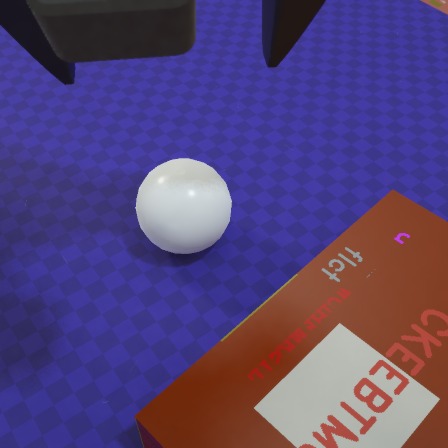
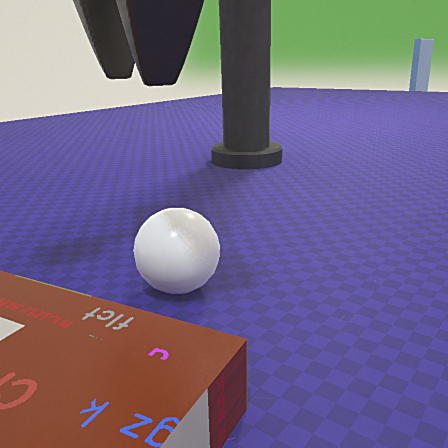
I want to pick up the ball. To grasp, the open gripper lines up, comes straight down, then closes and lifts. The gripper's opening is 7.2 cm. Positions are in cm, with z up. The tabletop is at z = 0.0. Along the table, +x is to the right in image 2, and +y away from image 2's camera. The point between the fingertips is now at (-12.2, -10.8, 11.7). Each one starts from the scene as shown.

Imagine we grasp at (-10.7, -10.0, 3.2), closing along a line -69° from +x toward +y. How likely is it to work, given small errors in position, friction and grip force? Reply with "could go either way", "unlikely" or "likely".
could go either way

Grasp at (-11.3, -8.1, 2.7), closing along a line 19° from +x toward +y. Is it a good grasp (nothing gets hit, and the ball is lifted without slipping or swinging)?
No

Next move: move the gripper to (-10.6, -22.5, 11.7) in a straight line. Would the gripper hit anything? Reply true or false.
false

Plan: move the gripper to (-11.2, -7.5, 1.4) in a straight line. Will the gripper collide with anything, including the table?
Yes
